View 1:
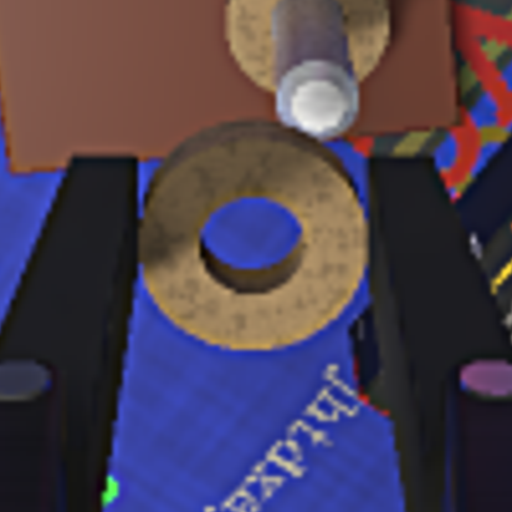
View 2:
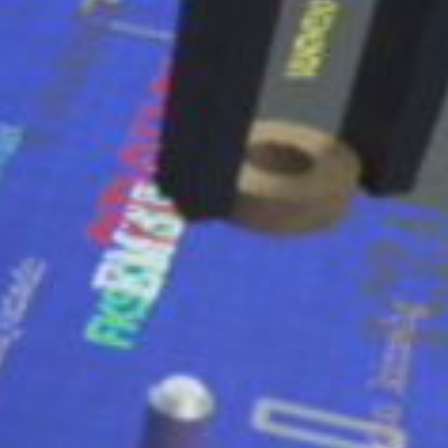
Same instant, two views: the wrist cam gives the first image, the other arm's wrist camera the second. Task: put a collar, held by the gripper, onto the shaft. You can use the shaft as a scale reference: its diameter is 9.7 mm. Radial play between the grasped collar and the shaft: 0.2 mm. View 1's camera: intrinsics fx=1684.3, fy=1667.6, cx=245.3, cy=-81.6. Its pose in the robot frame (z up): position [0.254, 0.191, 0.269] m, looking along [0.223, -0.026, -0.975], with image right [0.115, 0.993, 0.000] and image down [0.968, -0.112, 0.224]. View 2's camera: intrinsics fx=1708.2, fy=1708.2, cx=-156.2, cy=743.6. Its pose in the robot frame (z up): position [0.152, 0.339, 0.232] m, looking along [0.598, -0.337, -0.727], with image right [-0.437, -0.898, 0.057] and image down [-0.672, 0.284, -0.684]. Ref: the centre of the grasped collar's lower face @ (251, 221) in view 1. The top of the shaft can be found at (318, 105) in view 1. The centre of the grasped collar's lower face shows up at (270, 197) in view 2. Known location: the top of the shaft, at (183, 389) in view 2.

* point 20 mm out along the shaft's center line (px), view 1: (326, 169)
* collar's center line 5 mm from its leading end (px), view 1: (252, 243)
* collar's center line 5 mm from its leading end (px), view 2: (277, 163)
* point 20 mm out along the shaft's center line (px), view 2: (211, 271)
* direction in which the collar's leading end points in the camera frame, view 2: [-0.03, 0.69, 0.72]
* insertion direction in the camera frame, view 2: [-0.06, 0.68, 0.73]
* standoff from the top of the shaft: 29.6 mm
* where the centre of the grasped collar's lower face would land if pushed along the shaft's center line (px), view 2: (224, 375)
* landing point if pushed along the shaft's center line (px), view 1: (250, 120)

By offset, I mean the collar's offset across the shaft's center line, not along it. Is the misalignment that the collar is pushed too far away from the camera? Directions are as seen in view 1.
Yes
